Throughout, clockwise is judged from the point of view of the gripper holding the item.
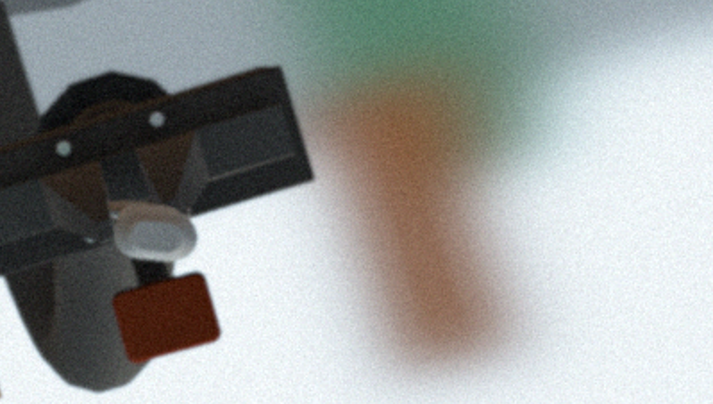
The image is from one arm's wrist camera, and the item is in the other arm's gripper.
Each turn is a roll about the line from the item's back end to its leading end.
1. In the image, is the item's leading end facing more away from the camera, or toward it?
toward
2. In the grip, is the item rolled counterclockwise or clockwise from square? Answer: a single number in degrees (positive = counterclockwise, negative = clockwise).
23
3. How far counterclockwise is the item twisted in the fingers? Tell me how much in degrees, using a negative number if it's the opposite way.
23
